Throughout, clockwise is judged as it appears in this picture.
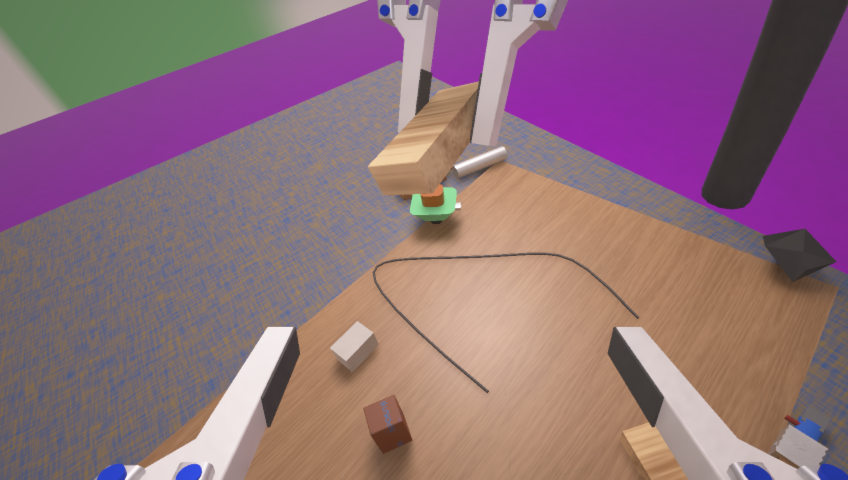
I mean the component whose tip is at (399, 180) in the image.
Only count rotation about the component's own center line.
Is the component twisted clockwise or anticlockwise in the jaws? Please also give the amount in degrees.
16.2 deg anticlockwise
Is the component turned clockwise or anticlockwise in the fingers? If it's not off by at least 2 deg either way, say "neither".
Anticlockwise
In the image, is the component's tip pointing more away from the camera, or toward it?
Toward
